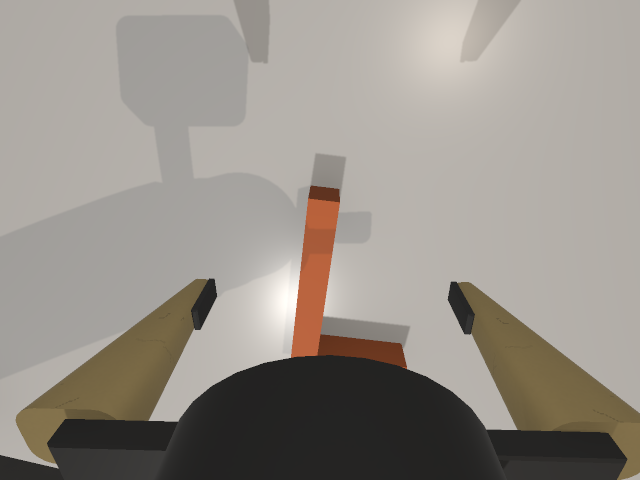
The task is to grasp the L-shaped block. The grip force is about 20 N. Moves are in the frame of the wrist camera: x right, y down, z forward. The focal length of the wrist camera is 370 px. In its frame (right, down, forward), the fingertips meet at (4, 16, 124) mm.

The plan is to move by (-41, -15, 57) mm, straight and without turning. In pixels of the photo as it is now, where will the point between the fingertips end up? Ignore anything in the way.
(243, 243)

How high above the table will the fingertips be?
26 mm

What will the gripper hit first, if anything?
Nothing

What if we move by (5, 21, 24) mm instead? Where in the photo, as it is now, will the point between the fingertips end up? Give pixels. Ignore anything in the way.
(343, 332)

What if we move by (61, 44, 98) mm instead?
(427, 341)

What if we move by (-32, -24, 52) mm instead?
(260, 223)

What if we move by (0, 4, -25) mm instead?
(334, 316)

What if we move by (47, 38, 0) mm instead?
(471, 401)

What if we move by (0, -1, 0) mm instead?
(331, 286)

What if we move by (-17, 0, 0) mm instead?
(280, 288)
